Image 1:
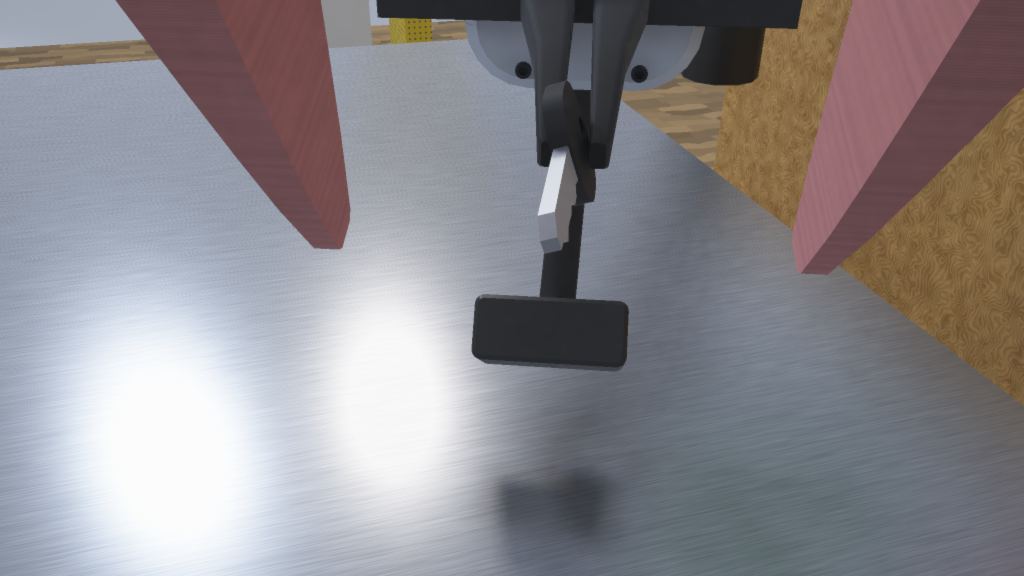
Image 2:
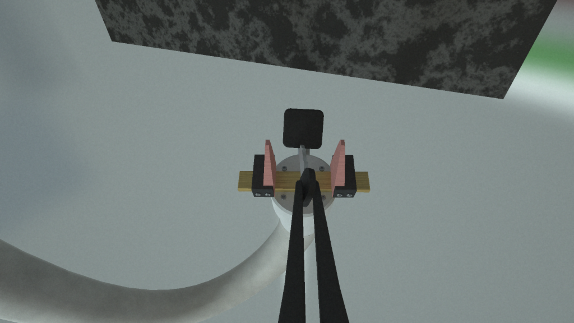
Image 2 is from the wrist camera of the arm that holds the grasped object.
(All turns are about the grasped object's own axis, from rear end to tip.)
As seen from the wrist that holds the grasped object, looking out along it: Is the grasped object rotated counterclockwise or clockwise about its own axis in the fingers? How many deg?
Clockwise, 18 deg

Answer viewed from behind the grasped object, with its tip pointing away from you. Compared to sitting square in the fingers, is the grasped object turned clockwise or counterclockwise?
Clockwise

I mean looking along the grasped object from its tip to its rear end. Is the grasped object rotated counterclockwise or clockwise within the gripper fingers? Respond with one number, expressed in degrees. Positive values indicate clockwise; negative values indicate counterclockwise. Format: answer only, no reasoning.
-18

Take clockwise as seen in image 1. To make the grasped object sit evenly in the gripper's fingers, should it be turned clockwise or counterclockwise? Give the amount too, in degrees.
Clockwise, 18 deg

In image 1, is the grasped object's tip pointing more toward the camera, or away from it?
Toward
